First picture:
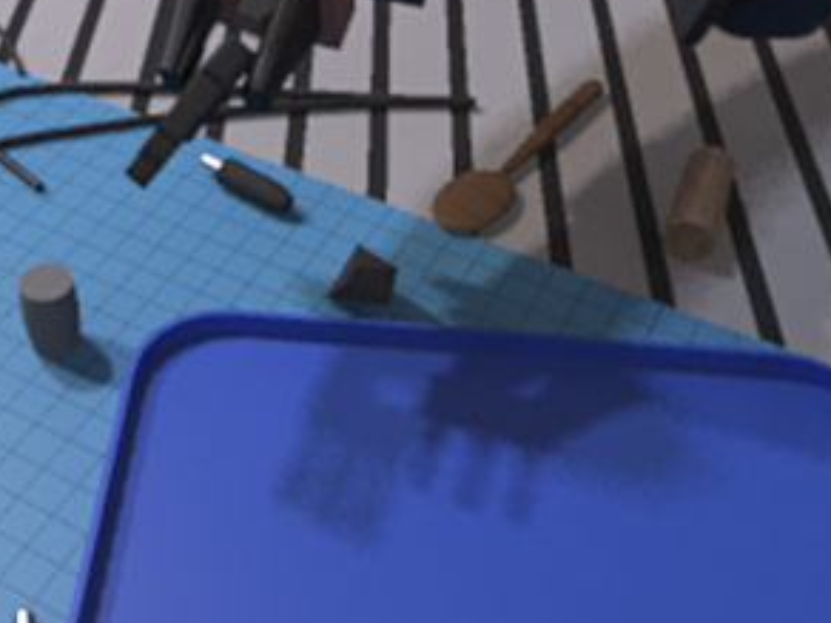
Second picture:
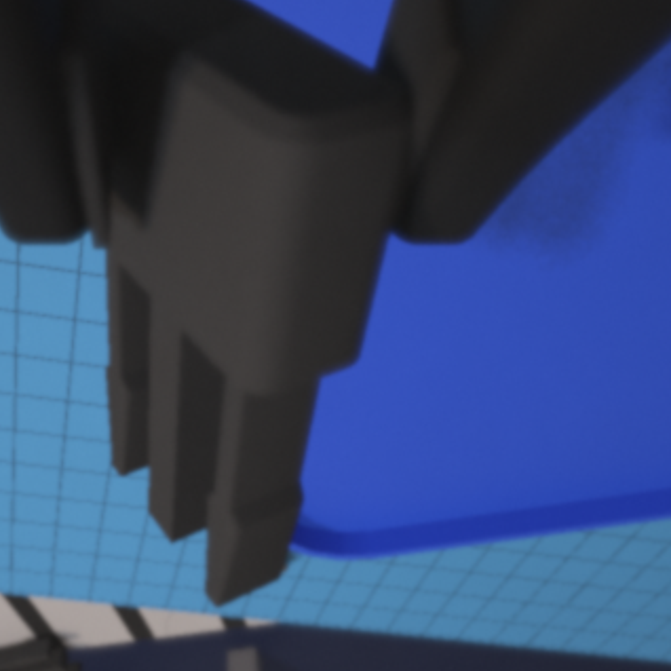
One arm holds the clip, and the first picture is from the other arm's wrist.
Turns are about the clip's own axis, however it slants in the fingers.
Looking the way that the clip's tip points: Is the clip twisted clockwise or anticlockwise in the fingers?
Anticlockwise
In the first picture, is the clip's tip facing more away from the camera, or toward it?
Toward
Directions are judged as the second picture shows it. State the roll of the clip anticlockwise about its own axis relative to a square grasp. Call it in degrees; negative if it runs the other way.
30
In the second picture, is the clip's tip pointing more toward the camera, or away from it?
Away
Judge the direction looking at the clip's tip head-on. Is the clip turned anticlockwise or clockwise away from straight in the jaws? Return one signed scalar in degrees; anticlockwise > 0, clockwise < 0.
-30
